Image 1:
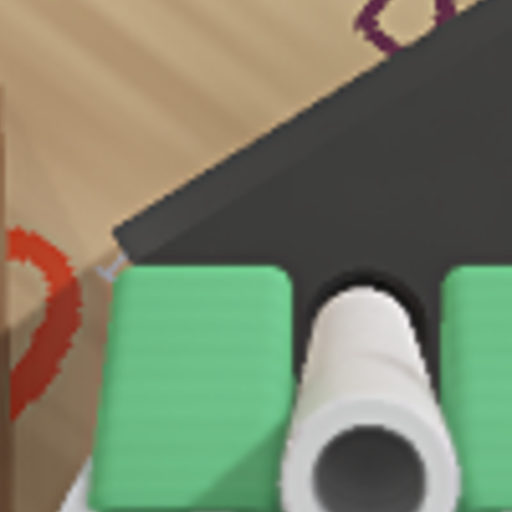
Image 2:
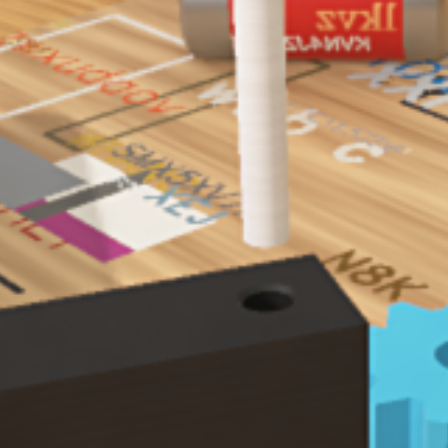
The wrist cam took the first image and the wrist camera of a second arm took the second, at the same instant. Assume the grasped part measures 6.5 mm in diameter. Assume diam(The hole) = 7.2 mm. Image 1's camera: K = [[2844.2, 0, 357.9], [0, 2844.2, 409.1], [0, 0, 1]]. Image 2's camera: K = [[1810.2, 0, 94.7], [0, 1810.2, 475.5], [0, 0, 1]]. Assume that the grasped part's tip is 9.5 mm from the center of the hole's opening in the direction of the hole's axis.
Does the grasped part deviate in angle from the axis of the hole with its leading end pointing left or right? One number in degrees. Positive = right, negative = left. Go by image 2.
0
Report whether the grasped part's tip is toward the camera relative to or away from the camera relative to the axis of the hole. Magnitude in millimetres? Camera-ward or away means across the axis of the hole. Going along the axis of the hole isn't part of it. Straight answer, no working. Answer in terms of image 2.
toward, 0.2 mm
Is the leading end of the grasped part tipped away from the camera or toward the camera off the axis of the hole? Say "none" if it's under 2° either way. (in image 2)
none
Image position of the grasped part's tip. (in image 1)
x=362, y=337
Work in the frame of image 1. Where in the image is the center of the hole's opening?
x=365, y=331
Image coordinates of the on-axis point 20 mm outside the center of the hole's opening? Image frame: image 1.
x=366, y=351
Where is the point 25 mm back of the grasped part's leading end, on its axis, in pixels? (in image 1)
x=363, y=365
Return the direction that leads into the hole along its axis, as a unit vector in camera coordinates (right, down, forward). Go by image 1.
[0.00, -0.09, 1.00]
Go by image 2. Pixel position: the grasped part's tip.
x=267, y=237
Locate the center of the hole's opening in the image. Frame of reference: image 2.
x=267, y=297
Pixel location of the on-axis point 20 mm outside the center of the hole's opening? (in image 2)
x=263, y=166
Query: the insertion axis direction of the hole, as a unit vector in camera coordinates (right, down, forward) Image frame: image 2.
[0.08, 0.84, 0.53]
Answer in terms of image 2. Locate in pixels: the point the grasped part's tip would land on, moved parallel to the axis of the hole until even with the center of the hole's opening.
x=269, y=298
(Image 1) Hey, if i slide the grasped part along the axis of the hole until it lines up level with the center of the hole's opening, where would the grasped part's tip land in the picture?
x=361, y=329
